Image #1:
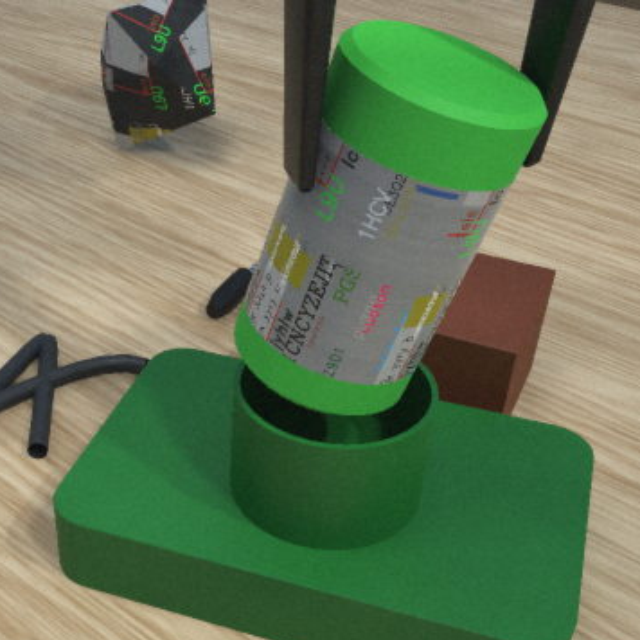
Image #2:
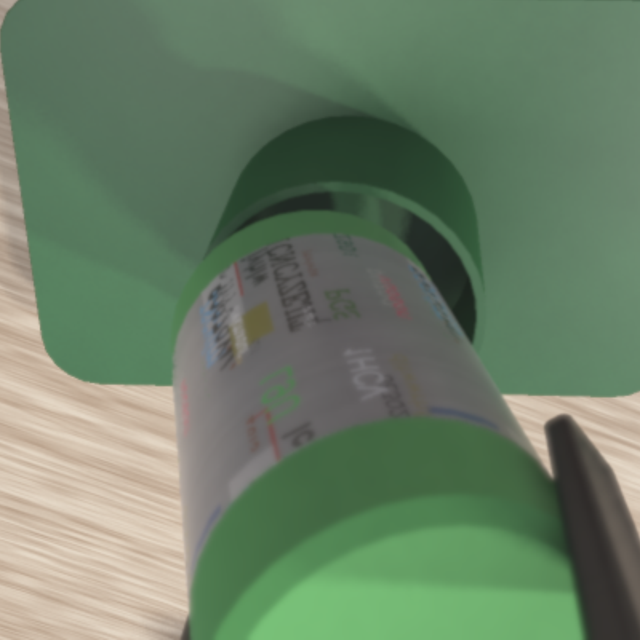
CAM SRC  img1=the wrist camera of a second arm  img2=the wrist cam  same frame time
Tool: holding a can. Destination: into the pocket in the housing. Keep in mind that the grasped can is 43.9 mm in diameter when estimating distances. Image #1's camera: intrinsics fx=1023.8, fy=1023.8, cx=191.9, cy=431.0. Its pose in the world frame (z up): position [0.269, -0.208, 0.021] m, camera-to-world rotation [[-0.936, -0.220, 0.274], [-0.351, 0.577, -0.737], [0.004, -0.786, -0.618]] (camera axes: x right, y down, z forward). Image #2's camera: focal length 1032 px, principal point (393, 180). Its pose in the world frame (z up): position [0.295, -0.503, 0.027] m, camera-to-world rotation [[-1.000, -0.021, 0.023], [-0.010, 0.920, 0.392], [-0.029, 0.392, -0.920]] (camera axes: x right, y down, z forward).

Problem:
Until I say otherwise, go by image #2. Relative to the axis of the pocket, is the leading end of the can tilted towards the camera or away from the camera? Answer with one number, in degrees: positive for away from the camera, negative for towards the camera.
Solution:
5
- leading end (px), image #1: (317, 360)
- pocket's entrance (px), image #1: (335, 384)
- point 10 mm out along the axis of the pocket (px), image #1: (339, 350)
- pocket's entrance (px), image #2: (339, 316)
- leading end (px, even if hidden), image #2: (305, 328)
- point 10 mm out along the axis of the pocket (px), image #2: (334, 348)
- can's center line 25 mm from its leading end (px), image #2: (332, 410)
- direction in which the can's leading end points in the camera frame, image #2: [-0.23, -0.34, 0.91]
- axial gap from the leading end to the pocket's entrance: 5.4 mm
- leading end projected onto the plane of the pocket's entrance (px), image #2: (308, 311)
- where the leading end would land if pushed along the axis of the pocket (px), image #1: (315, 378)
